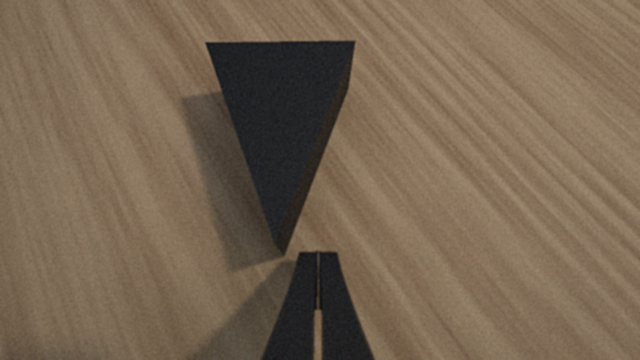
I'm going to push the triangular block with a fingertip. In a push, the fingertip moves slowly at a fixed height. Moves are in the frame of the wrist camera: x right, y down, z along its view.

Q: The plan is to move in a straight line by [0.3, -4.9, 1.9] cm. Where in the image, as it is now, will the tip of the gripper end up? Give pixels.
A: [325, 134]

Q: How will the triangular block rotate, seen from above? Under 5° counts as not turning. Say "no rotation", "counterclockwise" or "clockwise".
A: no rotation

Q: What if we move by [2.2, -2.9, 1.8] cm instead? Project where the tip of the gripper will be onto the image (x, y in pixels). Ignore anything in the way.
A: [368, 179]

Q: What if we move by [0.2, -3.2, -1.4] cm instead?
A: [324, 170]

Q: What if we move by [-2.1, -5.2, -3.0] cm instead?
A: [243, 96]

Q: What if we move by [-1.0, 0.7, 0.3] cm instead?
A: [293, 272]

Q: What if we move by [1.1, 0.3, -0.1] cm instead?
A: [346, 265]

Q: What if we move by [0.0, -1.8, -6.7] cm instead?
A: [315, 246]

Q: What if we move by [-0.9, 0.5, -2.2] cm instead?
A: [287, 290]
